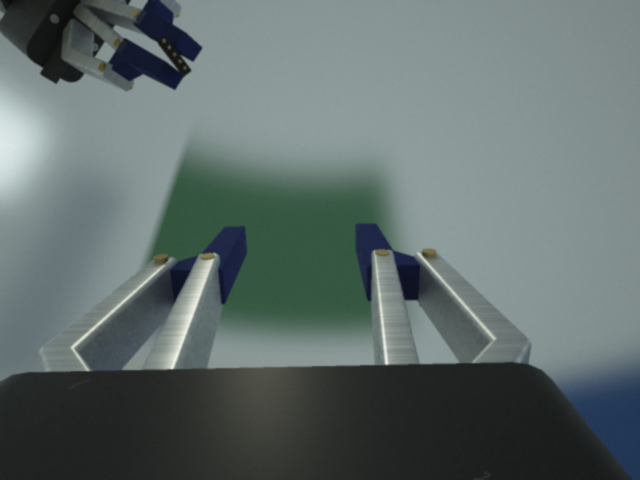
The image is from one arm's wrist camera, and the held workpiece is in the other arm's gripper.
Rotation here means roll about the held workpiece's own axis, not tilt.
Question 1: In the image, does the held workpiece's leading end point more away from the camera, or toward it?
toward
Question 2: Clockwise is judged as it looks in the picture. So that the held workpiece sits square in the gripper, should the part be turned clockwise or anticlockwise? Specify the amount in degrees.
anticlockwise, 18 degrees
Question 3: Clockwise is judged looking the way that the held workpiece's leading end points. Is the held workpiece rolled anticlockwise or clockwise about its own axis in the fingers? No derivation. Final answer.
anticlockwise
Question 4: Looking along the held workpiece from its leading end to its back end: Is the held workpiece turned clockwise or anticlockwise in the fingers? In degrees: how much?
clockwise, 18 degrees
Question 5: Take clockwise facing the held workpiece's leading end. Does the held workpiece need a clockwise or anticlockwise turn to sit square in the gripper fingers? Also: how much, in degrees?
anticlockwise, 18 degrees
